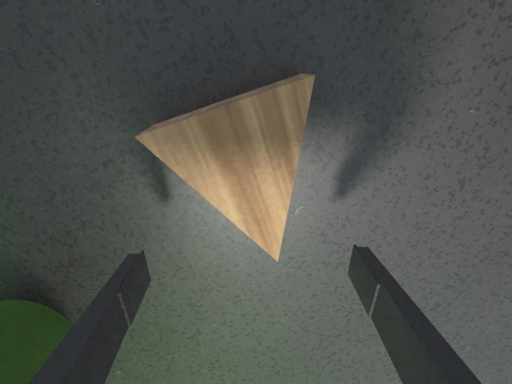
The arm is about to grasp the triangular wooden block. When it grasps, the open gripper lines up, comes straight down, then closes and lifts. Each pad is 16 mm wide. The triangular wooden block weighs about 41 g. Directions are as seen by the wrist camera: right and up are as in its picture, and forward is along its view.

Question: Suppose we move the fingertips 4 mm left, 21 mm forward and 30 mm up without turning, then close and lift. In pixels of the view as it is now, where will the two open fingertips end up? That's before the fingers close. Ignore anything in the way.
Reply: [157, 192] and [327, 188]

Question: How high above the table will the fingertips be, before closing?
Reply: 10 mm

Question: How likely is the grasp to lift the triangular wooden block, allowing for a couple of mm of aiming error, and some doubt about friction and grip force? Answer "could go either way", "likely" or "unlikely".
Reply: likely
